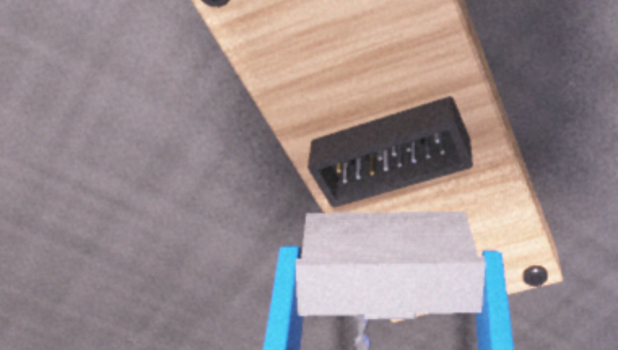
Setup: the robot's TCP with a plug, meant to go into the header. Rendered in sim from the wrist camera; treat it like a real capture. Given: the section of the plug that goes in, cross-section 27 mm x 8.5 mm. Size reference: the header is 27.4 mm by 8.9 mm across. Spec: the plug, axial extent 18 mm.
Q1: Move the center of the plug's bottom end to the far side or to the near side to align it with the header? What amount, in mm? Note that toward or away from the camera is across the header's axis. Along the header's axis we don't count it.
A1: 5 mm to the far side
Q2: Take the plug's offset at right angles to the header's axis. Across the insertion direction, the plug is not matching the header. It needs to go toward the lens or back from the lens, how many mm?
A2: Back from the lens, 5 mm.
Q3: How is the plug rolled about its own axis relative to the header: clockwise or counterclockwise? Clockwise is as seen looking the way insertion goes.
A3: Clockwise
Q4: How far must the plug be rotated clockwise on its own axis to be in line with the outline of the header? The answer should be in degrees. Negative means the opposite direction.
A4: -22.5
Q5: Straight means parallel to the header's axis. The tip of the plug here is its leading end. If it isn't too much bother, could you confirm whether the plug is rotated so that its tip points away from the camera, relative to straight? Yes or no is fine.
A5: Yes
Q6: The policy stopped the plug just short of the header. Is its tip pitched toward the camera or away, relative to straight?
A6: Its tip is pitched away from the camera.
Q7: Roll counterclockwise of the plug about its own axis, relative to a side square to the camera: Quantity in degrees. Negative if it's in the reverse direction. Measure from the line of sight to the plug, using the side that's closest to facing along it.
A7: -4.4
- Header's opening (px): [390, 166]
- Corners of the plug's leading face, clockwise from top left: [306, 212], [465, 210], [463, 253], [308, 255]
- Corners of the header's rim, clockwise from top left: [317, 169], [448, 129], [462, 163], [336, 200]
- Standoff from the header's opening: 24 mm
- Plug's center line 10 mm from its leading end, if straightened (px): [385, 276]
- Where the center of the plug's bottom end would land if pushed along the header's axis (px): [388, 146]
